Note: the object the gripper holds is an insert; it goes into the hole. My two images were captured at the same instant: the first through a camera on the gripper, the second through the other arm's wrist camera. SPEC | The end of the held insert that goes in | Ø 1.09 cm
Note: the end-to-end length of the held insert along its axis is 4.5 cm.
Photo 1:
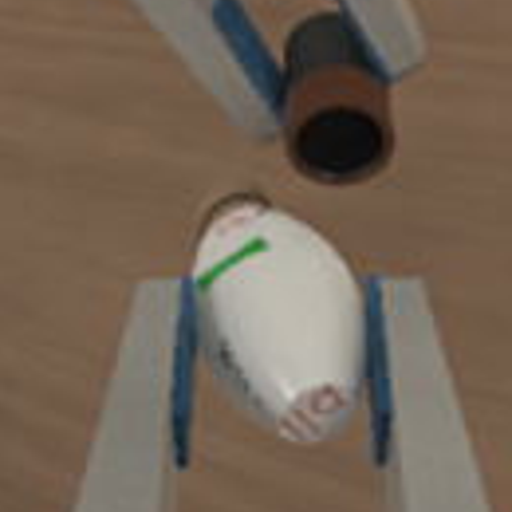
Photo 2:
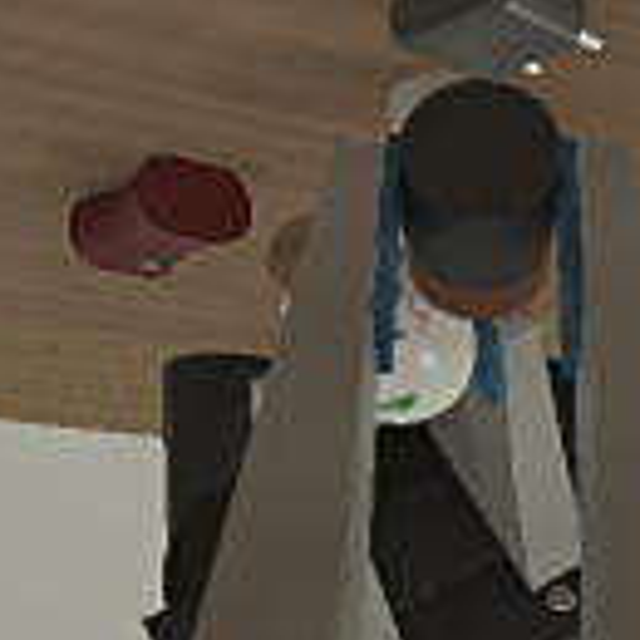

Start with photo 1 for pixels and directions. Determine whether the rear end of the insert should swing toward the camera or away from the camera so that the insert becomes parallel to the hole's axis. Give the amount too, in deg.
5 deg away

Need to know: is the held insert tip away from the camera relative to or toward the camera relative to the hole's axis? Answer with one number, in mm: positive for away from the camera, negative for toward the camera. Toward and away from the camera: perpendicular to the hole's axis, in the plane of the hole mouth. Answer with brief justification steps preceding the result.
Photo 1: tip at (231, 207), hole at (340, 143)
Photo 2: tip at (309, 253), hole at (478, 256)
Let g be the gap along the axis, d the offset away from photo 1's camera, and s the offset to the right in photo 1
s ≈ -16.1 mm
In photo 1 it looks 8.3 mm out along the axis: 0.62 g + 0.79 d + 0.06 s = 8.3
In photo 2 it looks 0.2 mm out along the axis: 0.46 g - 0.76 d - 0.46 s = 0.2
Solving: g = 1.6 mm, d = 10.5 mm
Answer: 10.5

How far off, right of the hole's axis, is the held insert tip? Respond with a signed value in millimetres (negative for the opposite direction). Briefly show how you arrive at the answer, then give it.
Tip at (231, 207), hole at (340, 143)
Gap along the axis ≈ 1.7 mm
Pushed straight in, it lands at (231, 199)
Its miss has a component of 109.1 px left
Scale that way ≈ 6.77 px/mm
Offset = 109.1 / 6.77 = 16.1 mm
Answer: -16.1

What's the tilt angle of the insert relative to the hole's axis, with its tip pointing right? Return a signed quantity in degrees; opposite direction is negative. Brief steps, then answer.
Tip at (231, 207)
30 mm back along its center line: (285, 336)
If it were straight, that would be at (225, 357)
The difference has a component of 60.8 px right
At about 7.69 px/mm, that's 60.8 / 7.69 = 7.9 mm
Its rear end leans asin(7.9 / 30) = 15° that way, so its tip points left
Answer: -15

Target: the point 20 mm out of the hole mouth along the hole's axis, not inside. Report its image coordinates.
(346, 236)

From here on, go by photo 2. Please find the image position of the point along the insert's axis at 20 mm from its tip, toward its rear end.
(366, 316)

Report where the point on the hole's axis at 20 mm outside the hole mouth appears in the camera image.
(477, 329)

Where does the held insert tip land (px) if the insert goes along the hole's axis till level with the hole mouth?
(307, 246)

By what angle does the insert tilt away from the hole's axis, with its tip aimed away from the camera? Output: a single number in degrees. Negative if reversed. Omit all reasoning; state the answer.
-1

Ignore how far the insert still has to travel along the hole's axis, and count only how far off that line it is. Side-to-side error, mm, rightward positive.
-19.0 mm

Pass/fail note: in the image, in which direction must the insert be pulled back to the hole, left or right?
Right
